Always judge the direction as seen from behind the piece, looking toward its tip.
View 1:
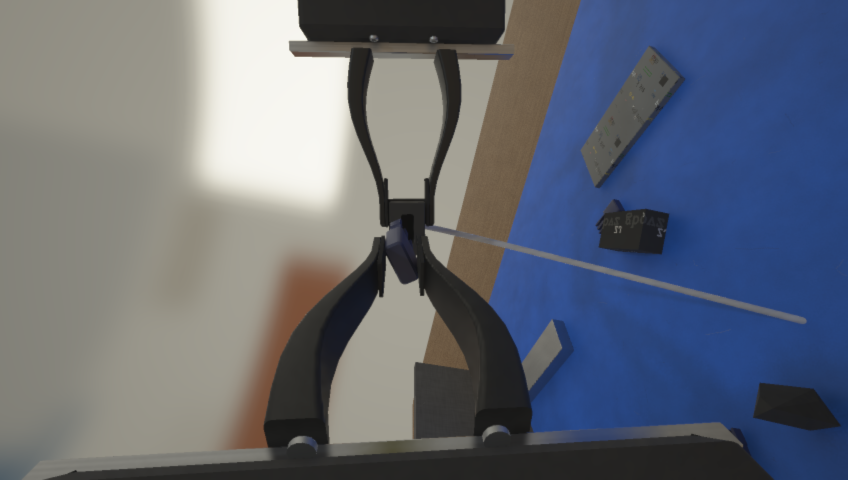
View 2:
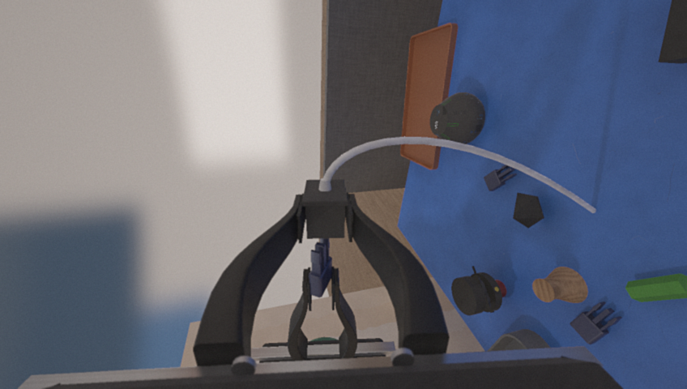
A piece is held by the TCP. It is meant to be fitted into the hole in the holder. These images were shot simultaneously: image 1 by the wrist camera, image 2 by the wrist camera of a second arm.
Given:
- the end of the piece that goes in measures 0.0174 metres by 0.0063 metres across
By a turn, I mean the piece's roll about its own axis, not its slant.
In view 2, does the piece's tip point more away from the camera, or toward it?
toward

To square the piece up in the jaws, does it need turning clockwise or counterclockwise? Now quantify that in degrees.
24° clockwise
